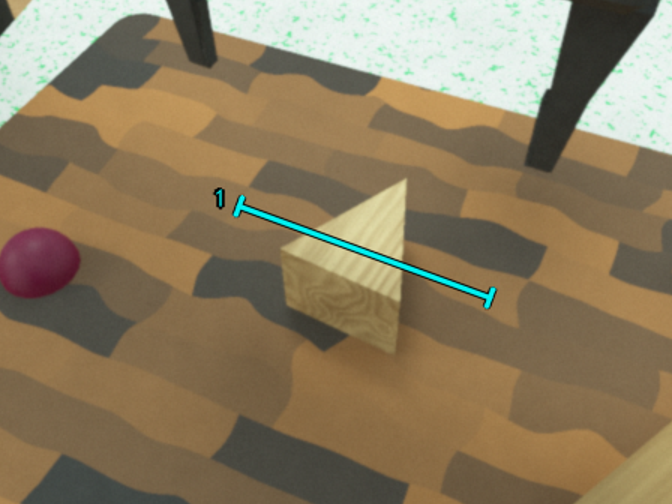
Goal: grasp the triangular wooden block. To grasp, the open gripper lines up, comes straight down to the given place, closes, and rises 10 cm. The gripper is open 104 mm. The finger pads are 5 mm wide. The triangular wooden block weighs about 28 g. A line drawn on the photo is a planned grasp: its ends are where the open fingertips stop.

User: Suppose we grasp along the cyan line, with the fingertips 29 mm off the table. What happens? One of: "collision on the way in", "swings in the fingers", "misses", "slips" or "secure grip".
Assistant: secure grip
